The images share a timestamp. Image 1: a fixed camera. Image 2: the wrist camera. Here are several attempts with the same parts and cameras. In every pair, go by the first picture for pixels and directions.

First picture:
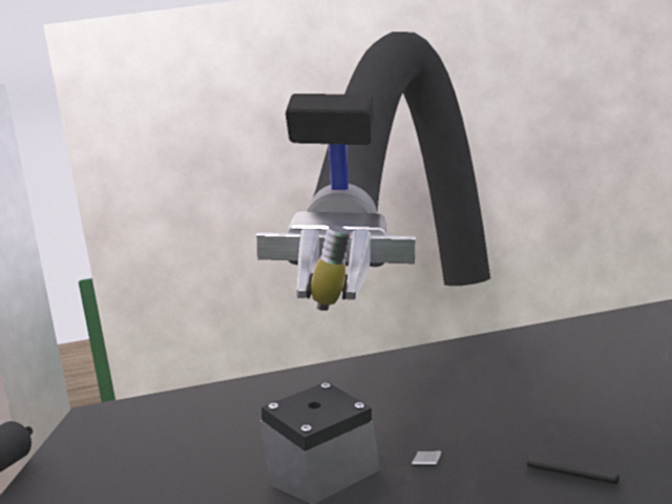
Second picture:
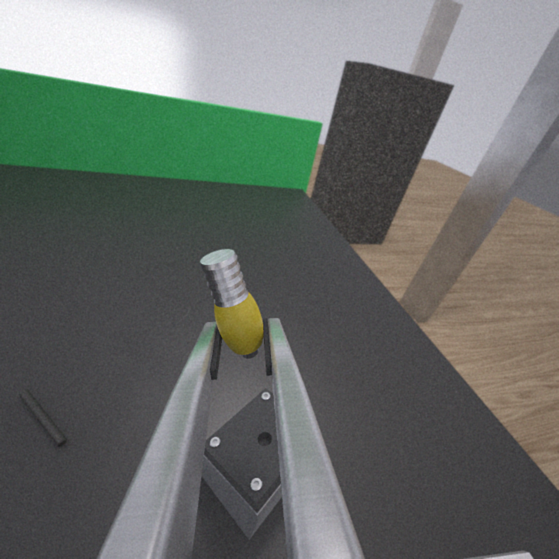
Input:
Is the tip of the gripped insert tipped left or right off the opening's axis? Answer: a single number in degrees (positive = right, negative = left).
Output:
-12

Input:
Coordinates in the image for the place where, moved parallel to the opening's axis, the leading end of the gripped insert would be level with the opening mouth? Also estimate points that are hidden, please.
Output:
(321, 405)

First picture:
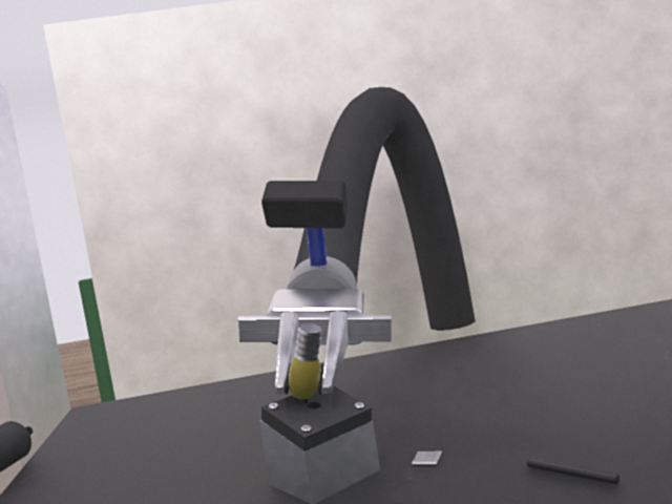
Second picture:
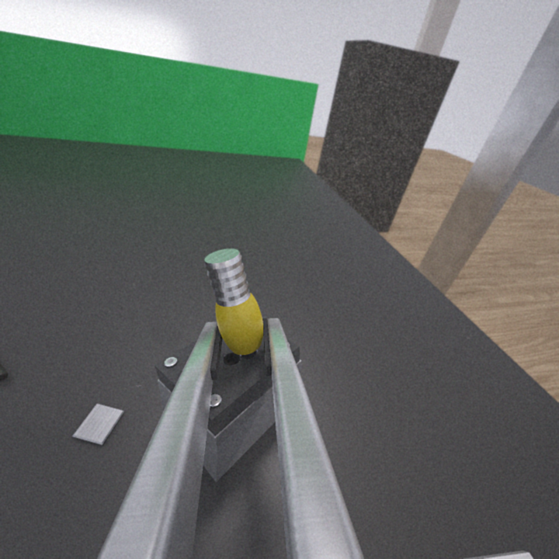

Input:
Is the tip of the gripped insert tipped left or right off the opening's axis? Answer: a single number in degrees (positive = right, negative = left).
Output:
-7

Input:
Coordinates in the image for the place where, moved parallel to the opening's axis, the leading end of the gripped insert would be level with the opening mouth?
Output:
(301, 404)

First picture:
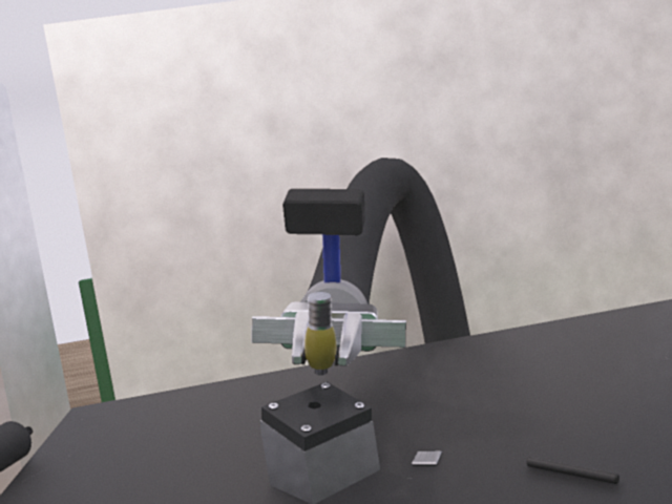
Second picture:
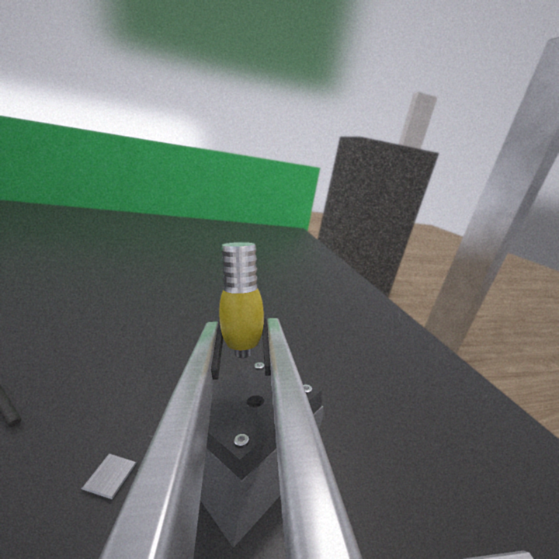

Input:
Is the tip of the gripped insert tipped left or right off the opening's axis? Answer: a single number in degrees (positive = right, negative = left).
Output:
1

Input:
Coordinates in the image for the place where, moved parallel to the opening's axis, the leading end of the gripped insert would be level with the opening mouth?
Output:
(320, 407)

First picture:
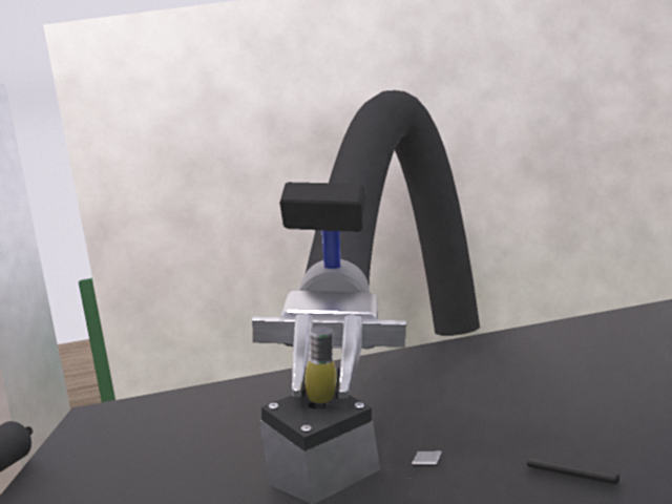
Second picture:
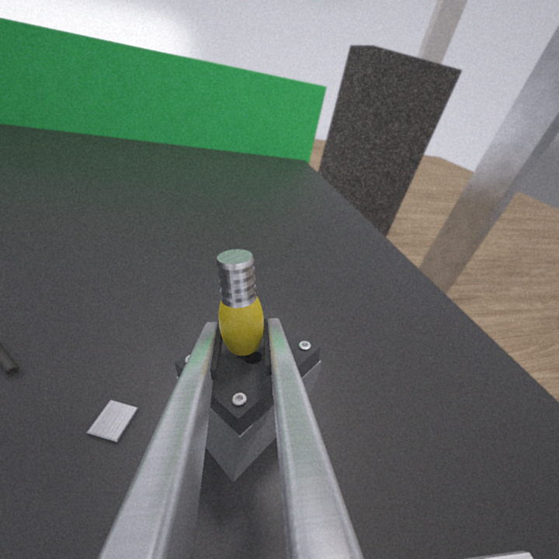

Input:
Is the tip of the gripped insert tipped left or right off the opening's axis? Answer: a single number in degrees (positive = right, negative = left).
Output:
-1

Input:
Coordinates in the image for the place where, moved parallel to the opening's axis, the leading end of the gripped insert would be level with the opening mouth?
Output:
(320, 407)
